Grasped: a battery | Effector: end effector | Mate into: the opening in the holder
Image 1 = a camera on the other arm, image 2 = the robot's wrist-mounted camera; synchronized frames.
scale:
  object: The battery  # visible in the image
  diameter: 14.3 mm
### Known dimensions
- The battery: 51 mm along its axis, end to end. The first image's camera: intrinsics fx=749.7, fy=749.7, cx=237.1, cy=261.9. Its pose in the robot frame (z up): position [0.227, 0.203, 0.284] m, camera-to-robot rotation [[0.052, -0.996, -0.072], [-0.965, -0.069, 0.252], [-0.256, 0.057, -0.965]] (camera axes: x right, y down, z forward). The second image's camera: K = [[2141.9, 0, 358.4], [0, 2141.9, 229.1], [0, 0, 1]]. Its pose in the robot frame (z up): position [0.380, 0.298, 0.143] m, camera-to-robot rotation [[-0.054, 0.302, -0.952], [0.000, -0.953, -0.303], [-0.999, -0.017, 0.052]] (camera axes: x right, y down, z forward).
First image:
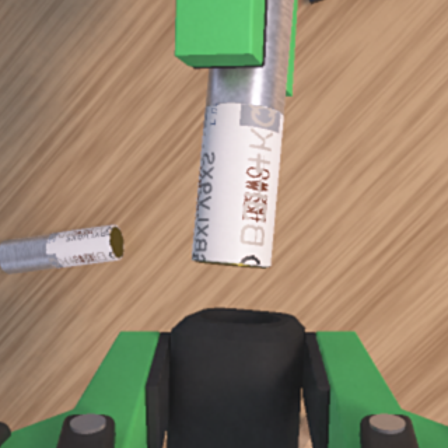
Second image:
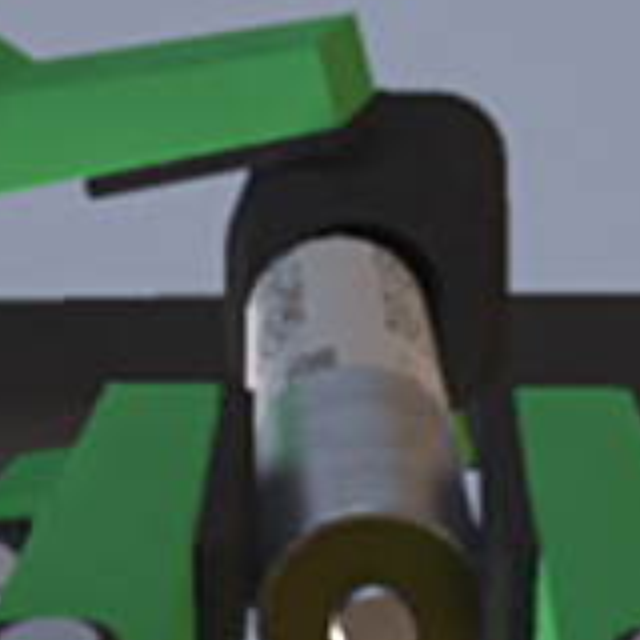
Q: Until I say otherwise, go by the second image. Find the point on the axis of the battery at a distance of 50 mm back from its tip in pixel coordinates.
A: [374, 618]
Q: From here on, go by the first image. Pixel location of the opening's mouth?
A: [240, 317]
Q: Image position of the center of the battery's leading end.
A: [230, 265]
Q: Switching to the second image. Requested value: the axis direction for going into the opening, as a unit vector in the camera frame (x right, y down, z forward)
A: [0.06, -0.30, 0.95]
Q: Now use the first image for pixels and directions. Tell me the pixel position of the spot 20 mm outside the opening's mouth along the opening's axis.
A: [246, 207]
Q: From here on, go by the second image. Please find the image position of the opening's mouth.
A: [358, 304]
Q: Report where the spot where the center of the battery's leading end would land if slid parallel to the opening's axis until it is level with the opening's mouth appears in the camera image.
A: [343, 282]
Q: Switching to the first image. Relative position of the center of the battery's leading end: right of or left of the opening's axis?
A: left
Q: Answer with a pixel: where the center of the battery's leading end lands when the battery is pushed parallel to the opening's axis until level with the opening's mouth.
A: [228, 317]
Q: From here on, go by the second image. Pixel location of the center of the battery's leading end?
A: [336, 320]
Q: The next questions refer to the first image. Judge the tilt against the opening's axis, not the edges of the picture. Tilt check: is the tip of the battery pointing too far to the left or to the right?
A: left
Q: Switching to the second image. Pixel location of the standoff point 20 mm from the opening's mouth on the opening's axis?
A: [342, 392]
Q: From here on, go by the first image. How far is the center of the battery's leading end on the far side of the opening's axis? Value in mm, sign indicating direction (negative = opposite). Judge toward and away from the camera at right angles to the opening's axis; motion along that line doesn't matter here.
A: -0.7
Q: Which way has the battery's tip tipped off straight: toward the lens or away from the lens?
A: Toward the lens, by 6°.
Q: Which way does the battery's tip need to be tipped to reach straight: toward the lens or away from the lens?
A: Away from the lens, by 6°.
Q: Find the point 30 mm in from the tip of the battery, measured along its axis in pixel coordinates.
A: [245, 100]
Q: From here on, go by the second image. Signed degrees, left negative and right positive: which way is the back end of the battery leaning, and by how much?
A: +7°
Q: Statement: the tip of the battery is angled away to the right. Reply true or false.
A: false
